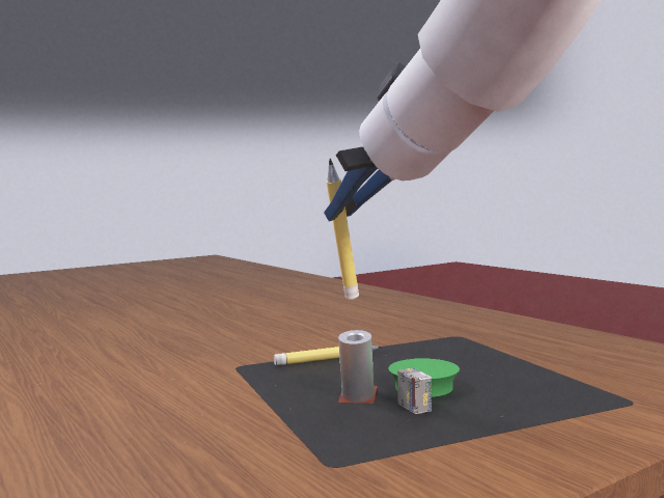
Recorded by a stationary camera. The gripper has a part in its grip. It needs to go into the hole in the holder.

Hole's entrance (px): [354, 336]
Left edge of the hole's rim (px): [346, 337]
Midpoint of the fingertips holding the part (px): [337, 213]
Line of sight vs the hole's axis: 65.8°
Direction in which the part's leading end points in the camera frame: [0.15, 0.92, 0.37]
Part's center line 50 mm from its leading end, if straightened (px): [349, 240]
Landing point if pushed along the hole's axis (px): [354, 334]
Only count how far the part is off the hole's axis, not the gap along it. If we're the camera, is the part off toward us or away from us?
away from us
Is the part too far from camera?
Yes
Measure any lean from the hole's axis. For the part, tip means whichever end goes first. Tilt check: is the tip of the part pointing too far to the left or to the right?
right
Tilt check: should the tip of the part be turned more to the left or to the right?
left
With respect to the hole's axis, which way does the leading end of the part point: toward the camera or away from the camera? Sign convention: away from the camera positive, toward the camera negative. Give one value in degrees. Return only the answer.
5.4
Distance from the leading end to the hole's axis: 4.4 mm
